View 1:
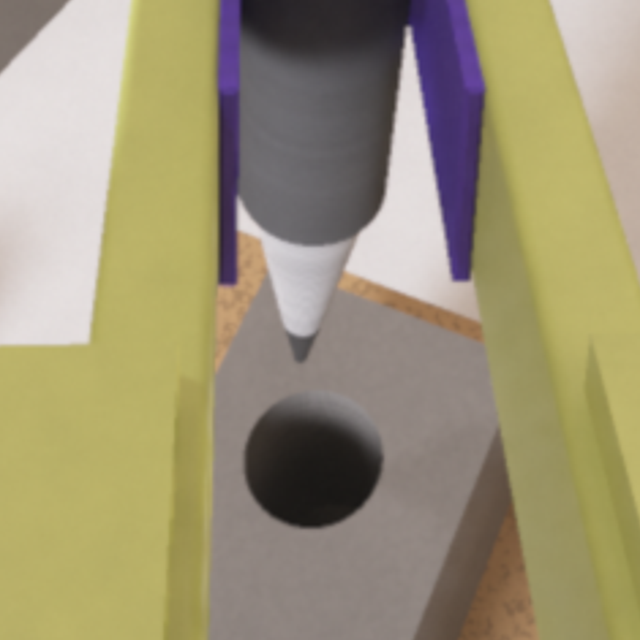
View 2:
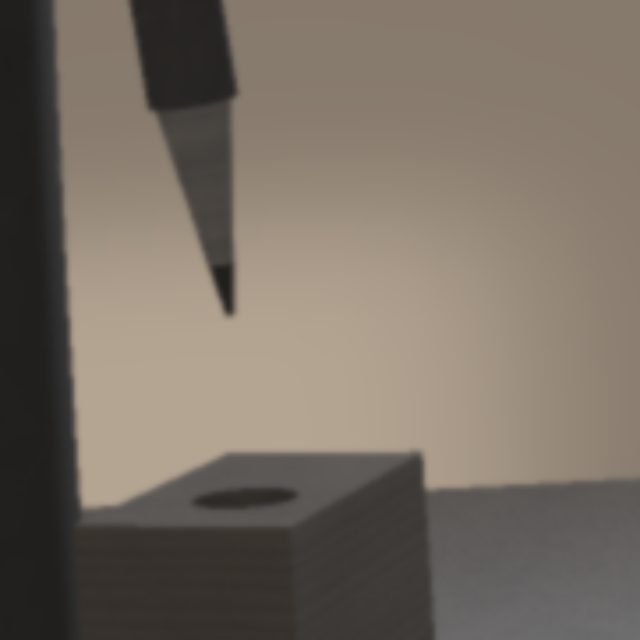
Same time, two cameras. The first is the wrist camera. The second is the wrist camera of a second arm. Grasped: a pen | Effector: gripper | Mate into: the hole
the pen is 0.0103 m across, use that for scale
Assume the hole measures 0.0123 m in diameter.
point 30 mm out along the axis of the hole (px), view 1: (286, 316)
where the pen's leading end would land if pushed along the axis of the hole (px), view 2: (242, 499)

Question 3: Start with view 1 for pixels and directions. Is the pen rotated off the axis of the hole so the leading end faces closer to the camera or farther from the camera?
closer

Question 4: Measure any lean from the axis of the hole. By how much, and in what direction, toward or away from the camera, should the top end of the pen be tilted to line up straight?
4° toward the camera
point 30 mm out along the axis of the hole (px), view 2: (227, 232)
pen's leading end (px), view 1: (300, 356)
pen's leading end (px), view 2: (230, 315)

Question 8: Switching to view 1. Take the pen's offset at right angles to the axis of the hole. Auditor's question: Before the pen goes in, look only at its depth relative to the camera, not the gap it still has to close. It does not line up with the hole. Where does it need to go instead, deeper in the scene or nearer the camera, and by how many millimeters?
Nearer the camera, 1 mm
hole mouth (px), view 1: (313, 458)

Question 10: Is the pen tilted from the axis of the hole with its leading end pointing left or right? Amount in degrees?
left, 7°

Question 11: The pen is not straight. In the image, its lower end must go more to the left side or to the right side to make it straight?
right
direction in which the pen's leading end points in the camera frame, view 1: [-0.08, 0.69, 0.72]
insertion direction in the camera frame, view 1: [0.02, 0.61, 0.79]
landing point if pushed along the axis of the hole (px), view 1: (317, 450)
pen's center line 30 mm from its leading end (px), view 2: (185, 53)
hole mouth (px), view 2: (245, 498)

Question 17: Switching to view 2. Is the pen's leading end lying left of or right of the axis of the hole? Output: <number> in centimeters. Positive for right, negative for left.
0.0

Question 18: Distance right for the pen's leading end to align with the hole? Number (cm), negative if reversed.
0.0
